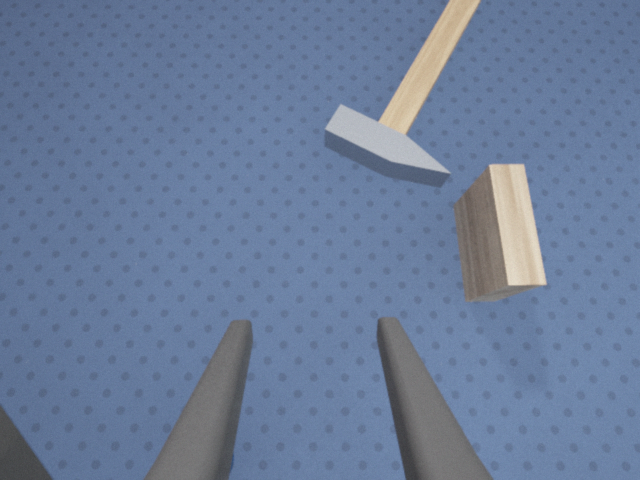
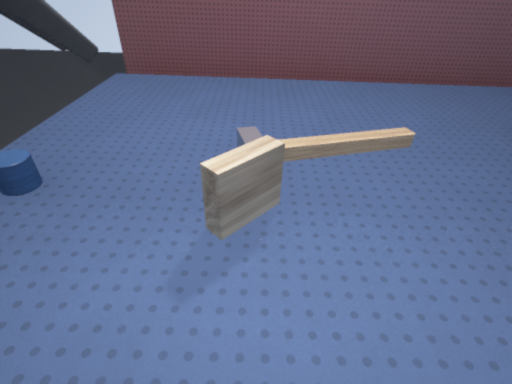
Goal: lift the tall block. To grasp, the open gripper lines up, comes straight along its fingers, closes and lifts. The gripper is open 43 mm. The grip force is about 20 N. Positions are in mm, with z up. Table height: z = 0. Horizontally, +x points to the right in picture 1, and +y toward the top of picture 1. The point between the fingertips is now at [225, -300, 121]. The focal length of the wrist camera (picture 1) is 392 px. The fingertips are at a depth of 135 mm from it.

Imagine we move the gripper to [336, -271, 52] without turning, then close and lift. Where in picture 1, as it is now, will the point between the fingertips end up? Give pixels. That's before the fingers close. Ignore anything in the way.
[520, 284]

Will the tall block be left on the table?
No.

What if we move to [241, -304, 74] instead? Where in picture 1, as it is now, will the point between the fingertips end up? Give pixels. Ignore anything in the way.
[349, 347]

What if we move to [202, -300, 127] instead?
[243, 328]
